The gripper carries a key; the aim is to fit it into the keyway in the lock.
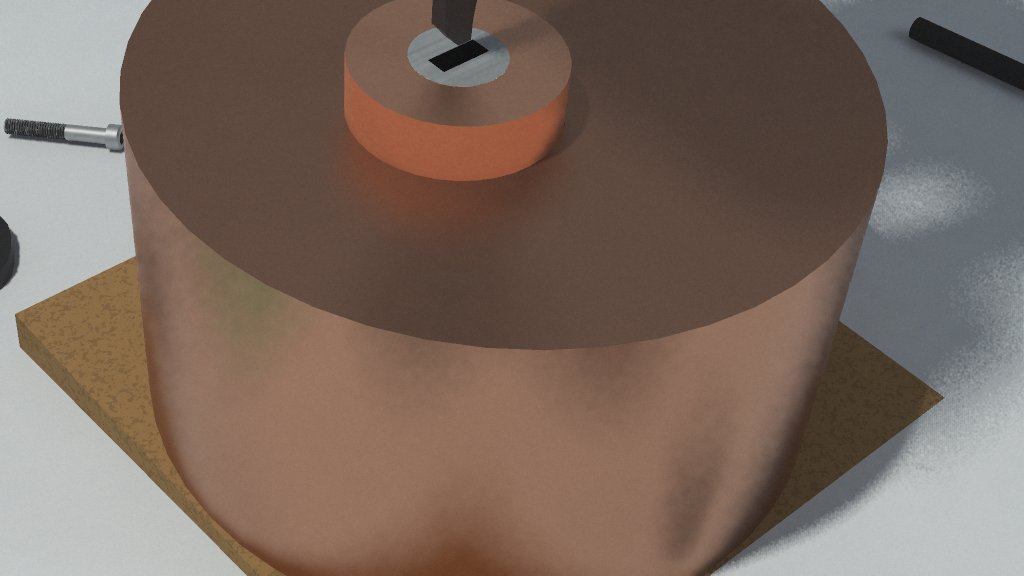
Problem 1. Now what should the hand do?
It's lined up and straight, so push it straight in.
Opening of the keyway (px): [458, 55]
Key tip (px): [458, 38]
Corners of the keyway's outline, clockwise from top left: [427, 60], [473, 39], [489, 51], [443, 72]
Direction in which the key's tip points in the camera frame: [-0.06, 0.72, 0.69]
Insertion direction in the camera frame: [-0.07, 0.72, 0.69]
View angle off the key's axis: 55 deg
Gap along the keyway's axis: 3 mm
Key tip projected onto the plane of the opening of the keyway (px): [457, 54]
